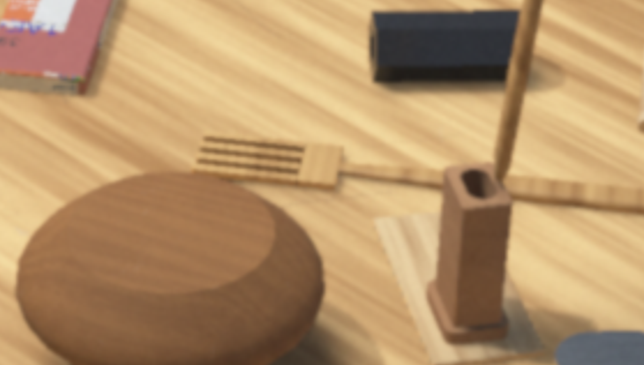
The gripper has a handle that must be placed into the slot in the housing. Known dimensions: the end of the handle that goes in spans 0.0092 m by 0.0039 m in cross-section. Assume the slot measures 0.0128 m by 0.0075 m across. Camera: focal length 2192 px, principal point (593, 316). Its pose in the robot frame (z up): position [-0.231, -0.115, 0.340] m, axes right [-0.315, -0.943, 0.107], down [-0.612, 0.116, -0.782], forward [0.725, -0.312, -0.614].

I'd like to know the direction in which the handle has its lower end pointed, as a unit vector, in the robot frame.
[-0.05, 0.11, -0.99]
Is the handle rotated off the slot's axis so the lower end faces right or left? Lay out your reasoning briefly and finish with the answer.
Lower end at (499, 175)
30 mm back along its center line: (520, 64)
If it were straight, that would be at (509, 67)
The difference has a component of 10.9 px right
At about 4.35 px/mm, that's 10.9 / 4.35 = 2.5 mm
Its top leans asin(2.5 / 30) = 5° that way, so its lower end points left
So: Left
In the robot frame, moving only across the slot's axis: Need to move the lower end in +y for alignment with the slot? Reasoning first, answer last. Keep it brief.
Move right ≈ -4.6 mm, along [-0.33, -0.94, 0.00]
Move away from the camera ≈ -1.7 mm, along [0.94, -0.33, 0.00]
y: -4.6 × -0.94 + -1.7 × -0.33 = 4.9 mm
So: Yes
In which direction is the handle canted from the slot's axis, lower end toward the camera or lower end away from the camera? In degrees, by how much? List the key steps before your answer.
Lower end at (499, 175)
30 mm back along its center line: (520, 64)
If it were straight, that would be at (509, 67)
The difference has a component of 5.6 px away from the camera
At about 2.3 px/mm, that's 5.6 / 2.3 = 2.4 mm
Its top leans asin(2.4 / 30) = 5° that way, so its lower end points toward the camera
So: Toward, 5°
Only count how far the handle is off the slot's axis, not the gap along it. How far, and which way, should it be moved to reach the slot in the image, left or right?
4.6 mm left
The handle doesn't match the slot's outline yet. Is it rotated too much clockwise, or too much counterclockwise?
It's rotated too much clockwise.
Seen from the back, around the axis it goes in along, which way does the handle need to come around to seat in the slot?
Counterclockwise
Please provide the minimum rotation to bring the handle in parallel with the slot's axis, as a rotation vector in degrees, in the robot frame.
[-6, -3, 0]
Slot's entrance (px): (478, 183)
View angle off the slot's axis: 55°
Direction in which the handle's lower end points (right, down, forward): [-0.19, 0.82, 0.54]
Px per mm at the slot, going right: 4.2
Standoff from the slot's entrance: 1.9 mm
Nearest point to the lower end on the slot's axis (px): (479, 177)
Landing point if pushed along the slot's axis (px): (498, 181)
